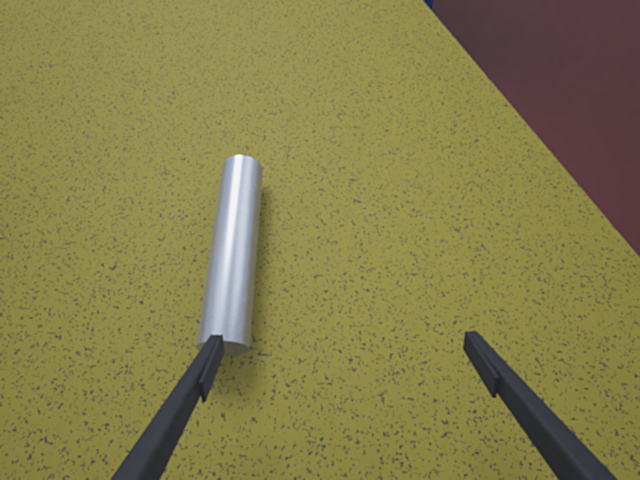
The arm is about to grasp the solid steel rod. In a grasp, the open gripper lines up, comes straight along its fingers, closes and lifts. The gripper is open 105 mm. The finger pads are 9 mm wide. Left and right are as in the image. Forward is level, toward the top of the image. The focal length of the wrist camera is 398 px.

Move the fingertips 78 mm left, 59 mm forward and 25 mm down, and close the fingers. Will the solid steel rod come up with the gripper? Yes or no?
Yes

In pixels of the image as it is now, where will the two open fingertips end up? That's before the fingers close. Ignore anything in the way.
(109, 255) and (293, 252)

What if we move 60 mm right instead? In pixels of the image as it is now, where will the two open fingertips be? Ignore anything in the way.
(361, 343) and (601, 339)

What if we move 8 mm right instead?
(242, 343) and (481, 340)

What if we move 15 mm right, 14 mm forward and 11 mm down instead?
(264, 320) and (482, 317)

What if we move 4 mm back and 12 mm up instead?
(216, 343) and (474, 340)

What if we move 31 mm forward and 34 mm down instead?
(244, 307) and (434, 304)

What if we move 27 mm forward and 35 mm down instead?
(243, 315) and (435, 312)

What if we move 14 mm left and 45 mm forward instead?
(207, 254) and (418, 252)

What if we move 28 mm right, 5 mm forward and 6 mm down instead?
(290, 335) and (519, 332)
